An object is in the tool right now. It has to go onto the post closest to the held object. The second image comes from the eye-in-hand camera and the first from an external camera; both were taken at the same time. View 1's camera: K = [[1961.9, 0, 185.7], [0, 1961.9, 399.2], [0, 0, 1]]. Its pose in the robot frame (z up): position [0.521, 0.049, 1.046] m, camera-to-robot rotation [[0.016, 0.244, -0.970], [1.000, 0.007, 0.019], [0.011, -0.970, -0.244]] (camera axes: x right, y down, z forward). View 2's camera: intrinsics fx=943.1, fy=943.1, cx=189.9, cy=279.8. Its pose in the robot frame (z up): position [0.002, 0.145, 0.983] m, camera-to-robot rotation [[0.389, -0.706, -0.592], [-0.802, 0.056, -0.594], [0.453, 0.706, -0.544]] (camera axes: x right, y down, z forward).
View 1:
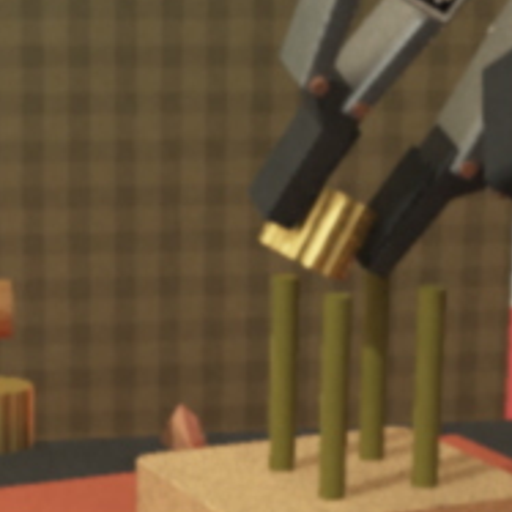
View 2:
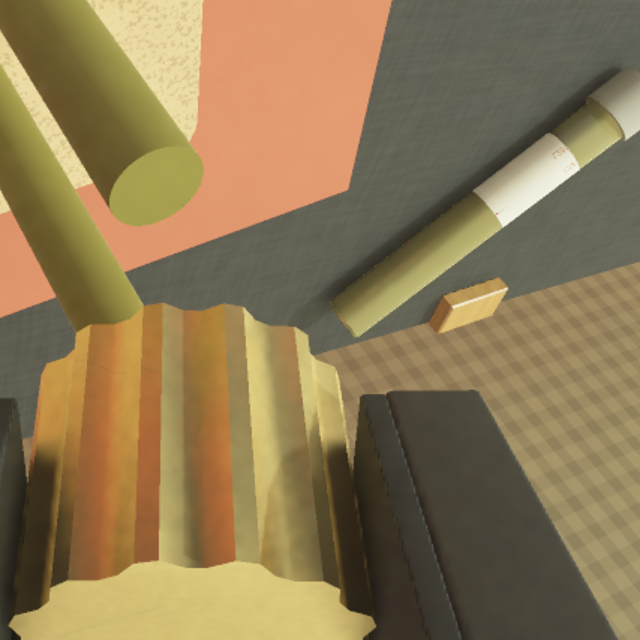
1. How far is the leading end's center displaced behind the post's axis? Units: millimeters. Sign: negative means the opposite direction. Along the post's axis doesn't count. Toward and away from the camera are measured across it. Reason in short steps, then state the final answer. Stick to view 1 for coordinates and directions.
View 1: leading end at [300, 260], post at [286, 276]
View 2: leading end at [189, 404], post at [156, 403]
Let g be the gap along the axis, d the offset away from view 1's camera, and s the offset to the right in view 1
s ≈ 4.3 mm
In view 1 it looks 5.0 mm out along the axis: 0.98 g + 0.18 d = 5.0
In view 2 it looks 2.6 mm across the axis (right is positive): -0.68 d - 0.73 s = 2.6
Solving: g = 6.7 mm, d = -8.4 mm
So: -8.4
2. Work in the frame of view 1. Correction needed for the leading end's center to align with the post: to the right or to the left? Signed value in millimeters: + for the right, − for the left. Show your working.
Leading end at [300, 260], post at [286, 276]
Gap along the axis ≈ 6.6 mm
Pushed straight on, it lands at [300, 282]
Its miss has a component of 14.2 px to the right
Scale that way ≈ 3.31 px/mm
Offset = 14.2 / 3.31 = 4.3 mm
So: -4.3
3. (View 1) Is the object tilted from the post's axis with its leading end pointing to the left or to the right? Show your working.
Leading end at [300, 260]
20 mm back along its center line: [332, 200]
If it were straight, that would be at [302, 193]
The difference has a component of 29.9 px to the right
At about 3.37 px/mm, that's 29.9 / 3.37 = 8.9 mm
Its back end leans asin(8.9 / 20) = 26° that way, so its leading end points to the left
So: Left
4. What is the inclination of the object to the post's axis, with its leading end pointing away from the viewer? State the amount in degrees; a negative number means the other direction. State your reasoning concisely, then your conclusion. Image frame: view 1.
If it were straight, the object would be seen about 80° from end-on
It's seen about 88° from end-on
Its back end leans 88 - 80 = 8° away from the viewer, so its leading end points toward the viewer
So: -8
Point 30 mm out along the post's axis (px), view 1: [288, 178]
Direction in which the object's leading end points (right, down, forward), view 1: [-0.46, 0.88, 0.13]
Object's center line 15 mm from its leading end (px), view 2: [190, 552]
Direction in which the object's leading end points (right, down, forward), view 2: [-0.01, -0.71, 0.70]
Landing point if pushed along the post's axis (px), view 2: [158, 351]
